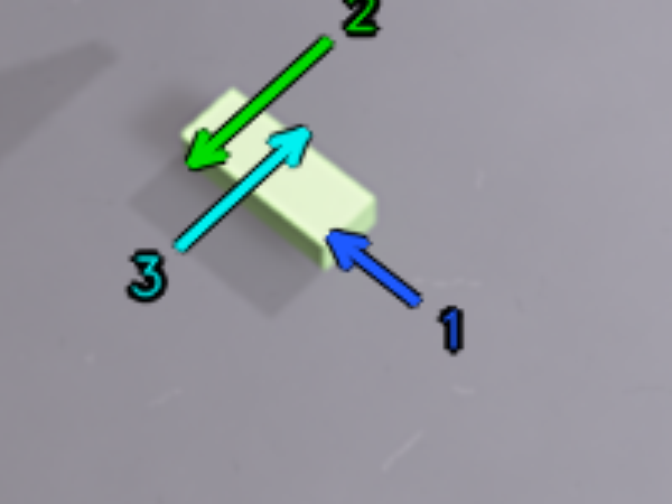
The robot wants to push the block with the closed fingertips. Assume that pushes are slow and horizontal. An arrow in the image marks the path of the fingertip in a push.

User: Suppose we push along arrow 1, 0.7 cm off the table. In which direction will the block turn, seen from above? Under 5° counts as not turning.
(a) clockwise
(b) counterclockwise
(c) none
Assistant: c
